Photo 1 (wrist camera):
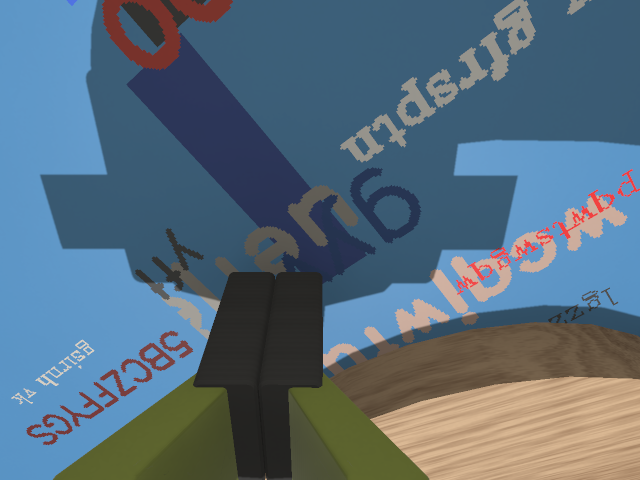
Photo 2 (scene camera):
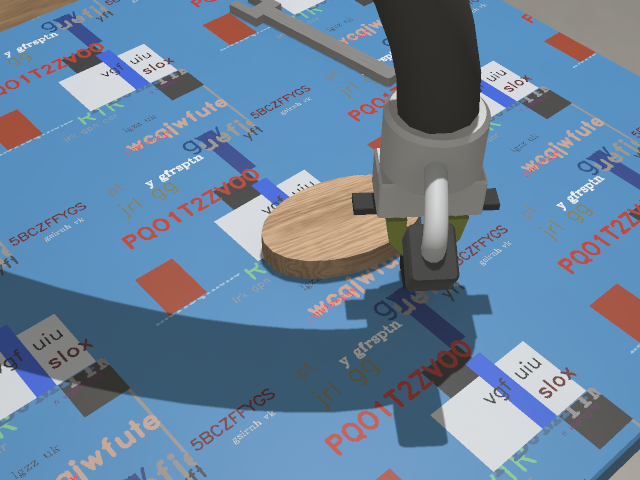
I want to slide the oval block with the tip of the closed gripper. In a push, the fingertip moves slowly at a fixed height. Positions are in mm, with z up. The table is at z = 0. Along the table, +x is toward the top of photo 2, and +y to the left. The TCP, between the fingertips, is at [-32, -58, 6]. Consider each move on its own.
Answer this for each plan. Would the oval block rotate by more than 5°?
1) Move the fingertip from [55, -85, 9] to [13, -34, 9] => Yes
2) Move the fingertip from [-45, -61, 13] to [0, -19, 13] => No
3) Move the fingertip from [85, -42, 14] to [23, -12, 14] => No
